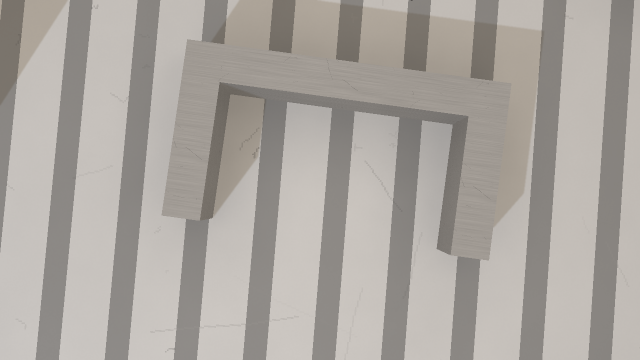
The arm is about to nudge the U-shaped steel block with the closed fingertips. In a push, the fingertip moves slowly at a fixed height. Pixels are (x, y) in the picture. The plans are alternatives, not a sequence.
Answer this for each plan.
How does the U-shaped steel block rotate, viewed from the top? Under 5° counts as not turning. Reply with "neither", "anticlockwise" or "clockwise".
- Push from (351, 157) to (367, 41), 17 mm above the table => anticlockwise
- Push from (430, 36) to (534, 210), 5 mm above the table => clockwise
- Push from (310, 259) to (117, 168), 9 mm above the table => clockwise
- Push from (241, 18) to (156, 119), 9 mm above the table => anticlockwise
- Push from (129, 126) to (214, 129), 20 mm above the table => neither
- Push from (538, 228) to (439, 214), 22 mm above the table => clockwise
